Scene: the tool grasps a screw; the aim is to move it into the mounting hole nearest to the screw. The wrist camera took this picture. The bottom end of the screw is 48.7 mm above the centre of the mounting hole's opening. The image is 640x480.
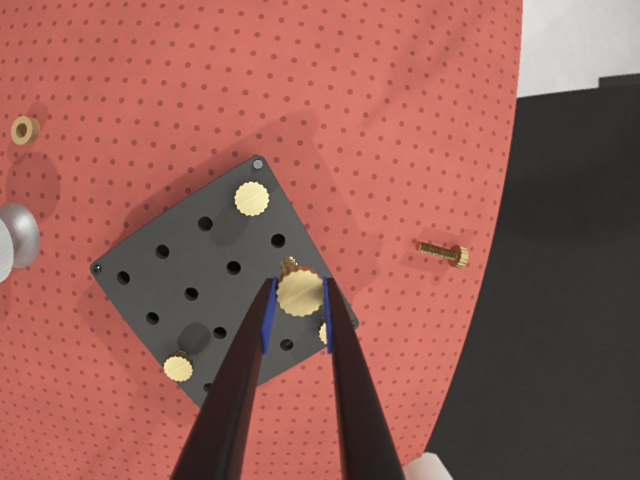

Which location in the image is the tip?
[287, 263]
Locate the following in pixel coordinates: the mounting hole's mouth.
[278, 240]
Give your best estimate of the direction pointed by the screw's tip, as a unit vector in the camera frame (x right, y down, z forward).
[-0.21, -0.23, 0.95]
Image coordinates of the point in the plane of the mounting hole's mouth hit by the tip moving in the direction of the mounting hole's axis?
[278, 241]
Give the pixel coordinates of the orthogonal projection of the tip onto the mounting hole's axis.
[287, 262]
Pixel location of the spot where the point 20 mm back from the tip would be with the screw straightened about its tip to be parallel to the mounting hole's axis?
[293, 276]
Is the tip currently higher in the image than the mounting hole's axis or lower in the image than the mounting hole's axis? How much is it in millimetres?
0.6 mm lower
